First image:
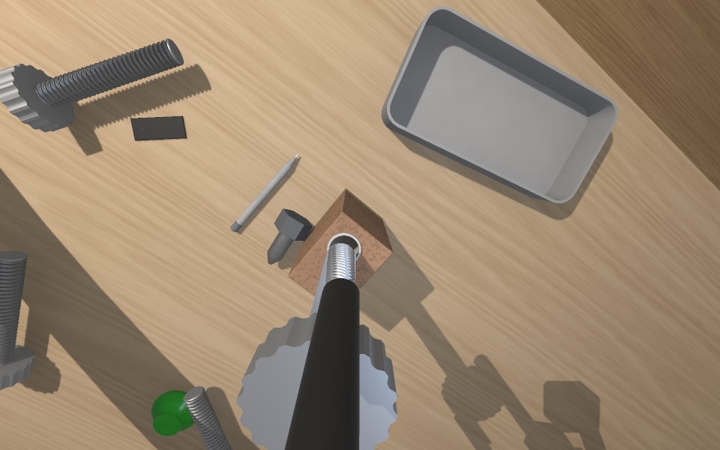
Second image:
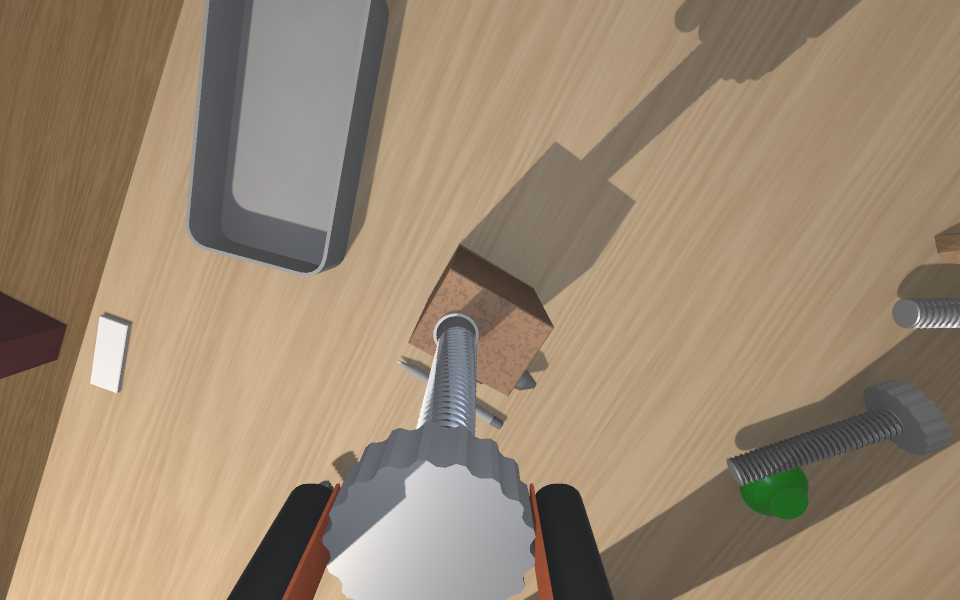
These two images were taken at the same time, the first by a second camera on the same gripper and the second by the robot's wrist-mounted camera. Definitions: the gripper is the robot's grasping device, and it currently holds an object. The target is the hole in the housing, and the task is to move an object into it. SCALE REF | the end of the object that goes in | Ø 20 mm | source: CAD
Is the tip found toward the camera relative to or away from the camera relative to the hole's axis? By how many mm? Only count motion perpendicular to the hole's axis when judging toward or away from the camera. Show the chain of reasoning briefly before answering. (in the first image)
The first image: tip at (341, 256), hole at (344, 249)
The second image: tip at (457, 344), hole at (456, 335)
Let g be the gap along the axis, d the offset away from the first image's camera, and s the offset to the right in the first image
s ≈ -1.6 mm
In the first image it looks 4.4 mm out along the axis: 0.36 g + 0.93 d + 0.01 s = 4.4
In the second image it looks 4.5 mm out along the axis: 0.34 g - 0.22 d - 0.91 s = 4.5
Solving: g = 9.6 mm, d = 1.0 mm
=> Away, 1.0 mm

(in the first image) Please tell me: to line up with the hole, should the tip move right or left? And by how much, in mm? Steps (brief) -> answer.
Tip at (341, 256), hole at (344, 249)
Gap along the axis ≈ 9.4 mm
Pushed straight in, it lands at (341, 251)
Its miss has a component of 2.3 px left
Scale that way ≈ 1.43 px/mm
Offset = 2.3 / 1.43 = 1.6 mm
=> Right, 1.6 mm

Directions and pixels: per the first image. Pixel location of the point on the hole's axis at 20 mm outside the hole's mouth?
(343, 260)

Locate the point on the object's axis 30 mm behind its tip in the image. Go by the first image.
(338, 275)

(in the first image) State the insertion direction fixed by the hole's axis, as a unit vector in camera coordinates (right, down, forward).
[-0.02, -0.28, 0.96]

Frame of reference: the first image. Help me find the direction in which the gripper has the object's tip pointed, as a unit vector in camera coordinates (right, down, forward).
[0.00, -0.28, 0.96]

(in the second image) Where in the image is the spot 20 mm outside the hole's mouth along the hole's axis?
(453, 349)

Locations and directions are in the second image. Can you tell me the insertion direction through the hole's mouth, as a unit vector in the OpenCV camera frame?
[0.00, -0.26, 0.97]

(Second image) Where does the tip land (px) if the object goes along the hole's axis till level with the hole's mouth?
(458, 337)
